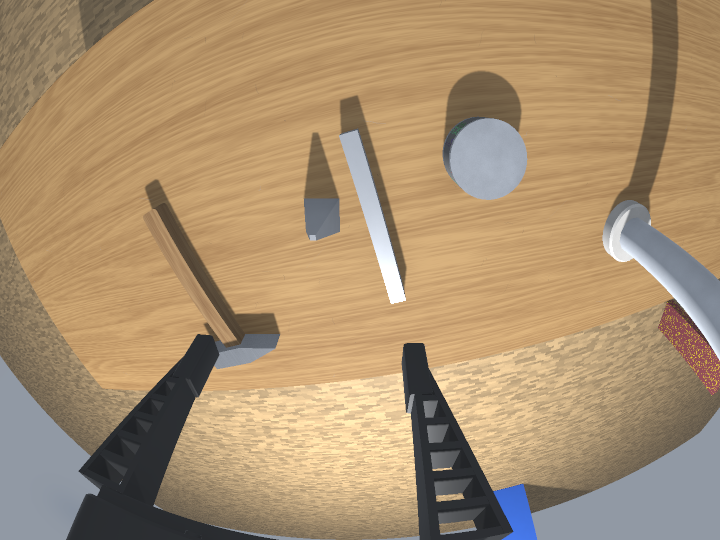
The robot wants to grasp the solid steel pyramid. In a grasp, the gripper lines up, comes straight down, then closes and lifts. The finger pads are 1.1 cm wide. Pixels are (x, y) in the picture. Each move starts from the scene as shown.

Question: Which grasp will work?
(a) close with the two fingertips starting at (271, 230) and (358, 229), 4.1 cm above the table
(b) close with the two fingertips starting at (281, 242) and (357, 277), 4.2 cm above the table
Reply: (a)

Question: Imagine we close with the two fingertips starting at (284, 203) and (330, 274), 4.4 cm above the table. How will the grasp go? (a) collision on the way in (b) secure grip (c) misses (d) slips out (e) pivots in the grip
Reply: d

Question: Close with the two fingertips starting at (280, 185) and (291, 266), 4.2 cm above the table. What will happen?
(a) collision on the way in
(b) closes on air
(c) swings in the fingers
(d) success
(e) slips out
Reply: b

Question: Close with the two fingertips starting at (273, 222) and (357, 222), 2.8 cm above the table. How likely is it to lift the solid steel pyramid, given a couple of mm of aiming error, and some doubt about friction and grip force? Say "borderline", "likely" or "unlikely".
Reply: likely

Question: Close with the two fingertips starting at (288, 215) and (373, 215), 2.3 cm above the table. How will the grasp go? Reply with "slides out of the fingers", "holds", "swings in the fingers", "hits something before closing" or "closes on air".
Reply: hits something before closing
